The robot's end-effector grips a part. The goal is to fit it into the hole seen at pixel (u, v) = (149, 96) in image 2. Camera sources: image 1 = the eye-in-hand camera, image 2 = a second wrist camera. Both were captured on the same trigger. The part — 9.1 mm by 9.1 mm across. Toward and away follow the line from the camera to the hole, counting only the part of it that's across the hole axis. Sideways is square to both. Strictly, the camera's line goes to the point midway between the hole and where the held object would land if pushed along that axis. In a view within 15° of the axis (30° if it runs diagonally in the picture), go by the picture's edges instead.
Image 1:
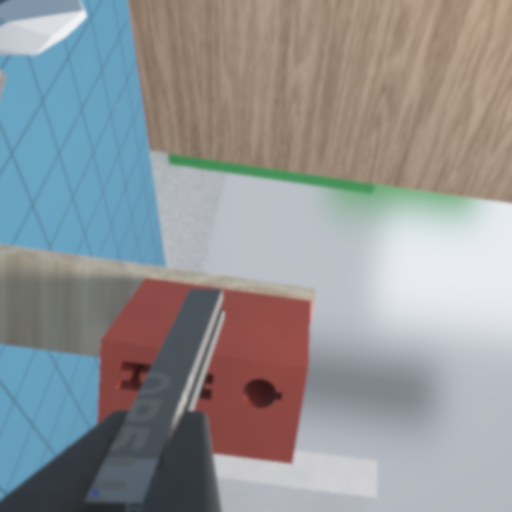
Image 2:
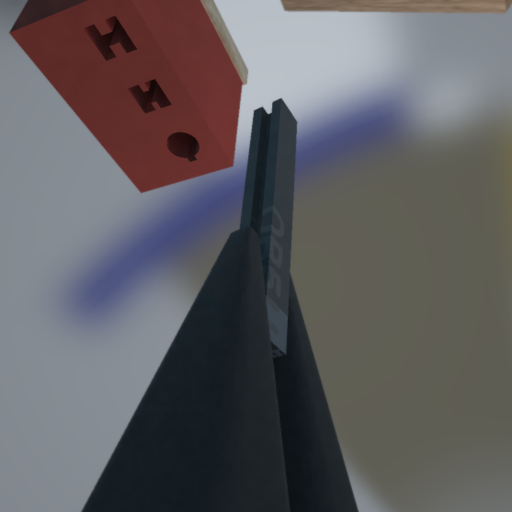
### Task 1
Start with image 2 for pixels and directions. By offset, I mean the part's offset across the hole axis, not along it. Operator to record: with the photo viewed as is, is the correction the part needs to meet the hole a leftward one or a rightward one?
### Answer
Leftward

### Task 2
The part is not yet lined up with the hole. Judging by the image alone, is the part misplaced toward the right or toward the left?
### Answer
Toward the right

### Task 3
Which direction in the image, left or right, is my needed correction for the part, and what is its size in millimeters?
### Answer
Left, 38 mm

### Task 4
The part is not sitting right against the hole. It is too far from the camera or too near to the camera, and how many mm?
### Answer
Too near to the camera, by 22 mm.

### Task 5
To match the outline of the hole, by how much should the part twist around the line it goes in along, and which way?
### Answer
Clockwise, 8°.

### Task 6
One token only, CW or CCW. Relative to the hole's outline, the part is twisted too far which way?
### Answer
CCW
